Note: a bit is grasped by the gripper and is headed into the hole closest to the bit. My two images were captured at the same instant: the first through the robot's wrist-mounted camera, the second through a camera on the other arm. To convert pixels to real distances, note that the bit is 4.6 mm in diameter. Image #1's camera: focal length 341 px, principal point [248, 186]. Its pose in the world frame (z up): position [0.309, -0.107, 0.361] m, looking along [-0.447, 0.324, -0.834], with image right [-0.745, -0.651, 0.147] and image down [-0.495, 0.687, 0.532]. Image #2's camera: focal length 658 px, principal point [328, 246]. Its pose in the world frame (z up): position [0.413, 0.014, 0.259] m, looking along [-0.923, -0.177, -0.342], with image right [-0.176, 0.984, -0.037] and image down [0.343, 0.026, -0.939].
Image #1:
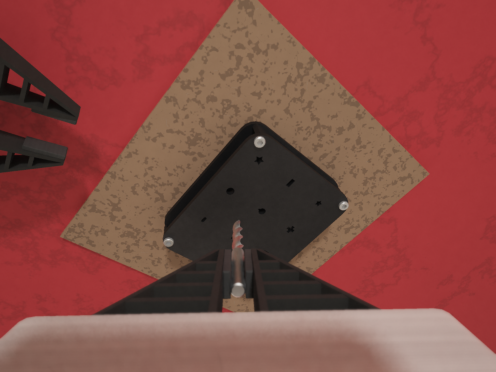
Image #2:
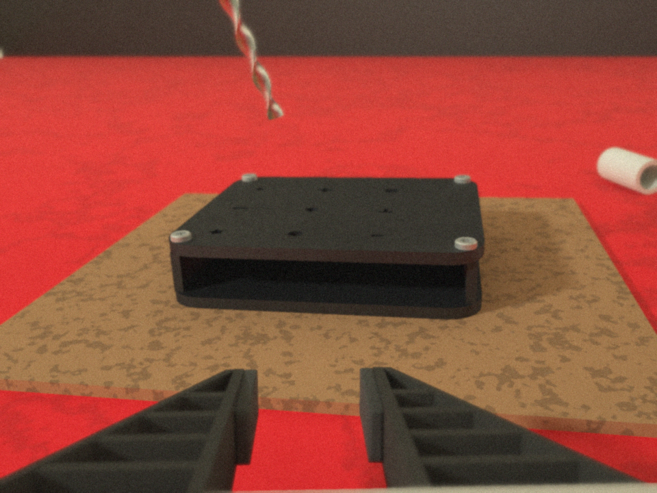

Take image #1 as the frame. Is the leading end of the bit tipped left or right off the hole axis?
right

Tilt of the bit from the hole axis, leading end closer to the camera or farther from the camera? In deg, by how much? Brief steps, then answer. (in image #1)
If it were straight, the bit would be seen about 39° from end-on
It's seen about 17° from end-on
Its back end leans 39 - 17 = 22° closer to the camera, so its leading end points farther from the camera
Answer: 22° farther

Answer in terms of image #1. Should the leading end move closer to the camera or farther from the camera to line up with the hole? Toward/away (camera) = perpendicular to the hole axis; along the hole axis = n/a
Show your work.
Image #1: leading end at [237, 224], hole at [230, 191]
Image #2: leading end at [275, 117], hole at [295, 233]
Let g be the gap along the axis, d the offset away from image #1's camera, and s the offset to the right in image #1
s ≈ 0.4 mm
In image #1 it looks 16.8 mm out along the axis: 0.55 g + 0.83 d = 16.8
In image #2 it looks 33.9 mm out along the axis: 0.95 g + 0.18 d + 0.26 s = 33.9
Solving: g = 36.3 mm, d = -3.8 mm
Answer: farther

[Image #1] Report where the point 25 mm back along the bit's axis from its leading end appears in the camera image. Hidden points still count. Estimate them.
[237, 241]

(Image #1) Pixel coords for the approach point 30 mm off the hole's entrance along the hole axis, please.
[236, 222]

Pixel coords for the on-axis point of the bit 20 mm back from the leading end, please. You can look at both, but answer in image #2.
[250, 52]

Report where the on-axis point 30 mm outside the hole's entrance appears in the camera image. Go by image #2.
[289, 137]

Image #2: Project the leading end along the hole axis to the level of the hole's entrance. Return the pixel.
[283, 236]

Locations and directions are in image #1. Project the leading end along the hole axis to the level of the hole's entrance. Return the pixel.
[229, 185]

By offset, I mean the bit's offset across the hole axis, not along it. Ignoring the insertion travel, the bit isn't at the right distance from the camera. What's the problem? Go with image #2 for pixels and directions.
It's too close to the camera.
